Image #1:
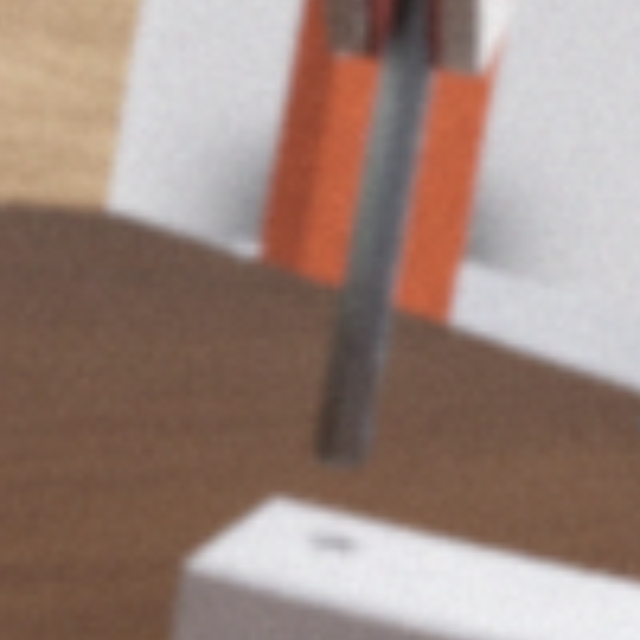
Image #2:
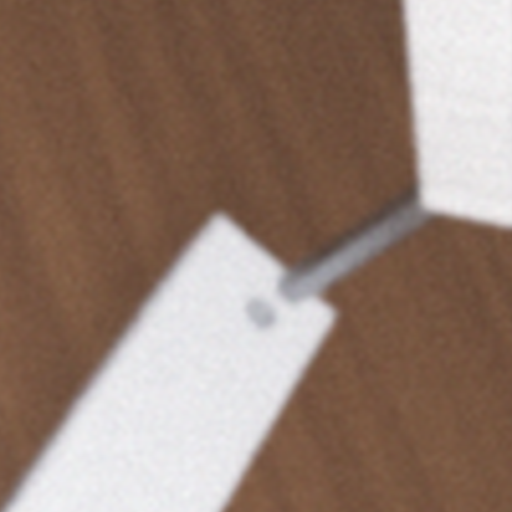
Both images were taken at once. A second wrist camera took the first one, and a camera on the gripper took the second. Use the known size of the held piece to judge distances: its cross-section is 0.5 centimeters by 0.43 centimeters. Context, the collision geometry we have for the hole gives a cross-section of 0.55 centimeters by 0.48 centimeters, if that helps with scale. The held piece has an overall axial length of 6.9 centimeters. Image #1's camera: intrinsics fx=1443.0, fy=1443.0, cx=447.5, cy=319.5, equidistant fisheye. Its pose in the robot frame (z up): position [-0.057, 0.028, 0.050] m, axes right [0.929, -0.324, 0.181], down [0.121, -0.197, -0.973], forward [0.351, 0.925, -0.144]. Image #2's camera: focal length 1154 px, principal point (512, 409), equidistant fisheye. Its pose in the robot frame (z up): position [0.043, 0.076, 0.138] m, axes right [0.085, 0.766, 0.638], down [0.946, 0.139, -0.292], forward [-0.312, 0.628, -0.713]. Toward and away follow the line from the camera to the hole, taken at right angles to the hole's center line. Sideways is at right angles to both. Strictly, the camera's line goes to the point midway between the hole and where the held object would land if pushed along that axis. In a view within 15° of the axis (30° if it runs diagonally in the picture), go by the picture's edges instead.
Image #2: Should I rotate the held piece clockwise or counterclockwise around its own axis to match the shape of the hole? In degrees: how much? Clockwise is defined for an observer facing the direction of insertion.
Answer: Hard to tell from this view: somewhere between 16° clockwise and 17° counterclockwise. A closer look or another angle would help.

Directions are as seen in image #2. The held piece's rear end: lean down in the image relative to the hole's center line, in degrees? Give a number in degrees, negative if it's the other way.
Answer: +2
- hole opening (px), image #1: (330, 542)
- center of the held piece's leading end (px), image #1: (338, 461)
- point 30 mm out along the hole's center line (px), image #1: (389, 209)
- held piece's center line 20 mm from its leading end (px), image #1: (377, 237)
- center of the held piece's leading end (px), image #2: (290, 290)
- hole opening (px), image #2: (261, 313)
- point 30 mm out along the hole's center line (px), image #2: (383, 222)
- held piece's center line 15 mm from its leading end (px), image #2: (354, 247)
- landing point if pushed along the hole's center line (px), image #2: (263, 311)
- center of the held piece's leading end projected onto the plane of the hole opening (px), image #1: (325, 541)
